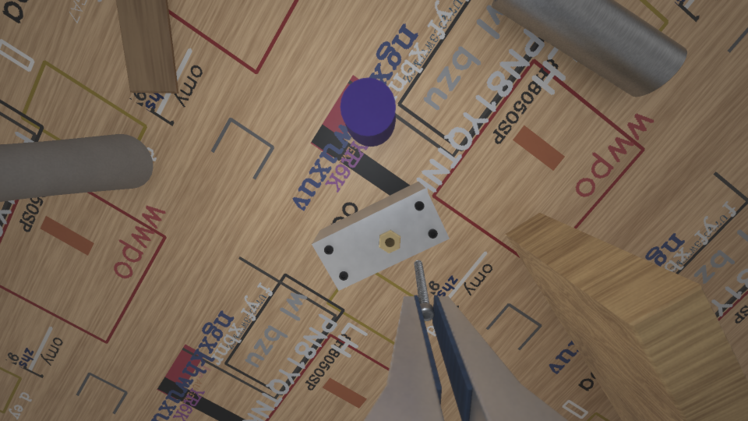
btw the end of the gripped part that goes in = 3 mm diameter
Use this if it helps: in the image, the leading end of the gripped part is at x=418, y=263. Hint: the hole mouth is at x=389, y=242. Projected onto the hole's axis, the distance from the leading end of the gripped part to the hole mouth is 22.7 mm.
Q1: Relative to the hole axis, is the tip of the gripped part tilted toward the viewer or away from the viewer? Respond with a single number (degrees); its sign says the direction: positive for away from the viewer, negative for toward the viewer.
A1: -10
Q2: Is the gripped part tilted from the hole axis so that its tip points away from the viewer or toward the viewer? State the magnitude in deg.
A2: toward, 10°
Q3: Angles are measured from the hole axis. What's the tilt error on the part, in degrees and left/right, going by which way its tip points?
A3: 5° right
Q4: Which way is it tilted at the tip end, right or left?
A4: right
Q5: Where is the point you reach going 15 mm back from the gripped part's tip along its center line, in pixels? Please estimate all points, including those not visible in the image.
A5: x=422, y=290
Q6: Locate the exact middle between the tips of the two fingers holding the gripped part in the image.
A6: x=425, y=308
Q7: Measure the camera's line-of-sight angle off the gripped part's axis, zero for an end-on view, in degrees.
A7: 34°
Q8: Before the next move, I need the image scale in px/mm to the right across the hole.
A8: 2.4
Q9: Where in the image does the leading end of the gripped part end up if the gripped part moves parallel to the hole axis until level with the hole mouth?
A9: x=410, y=242
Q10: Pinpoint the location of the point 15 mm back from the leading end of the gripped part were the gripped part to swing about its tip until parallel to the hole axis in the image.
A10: x=425, y=282
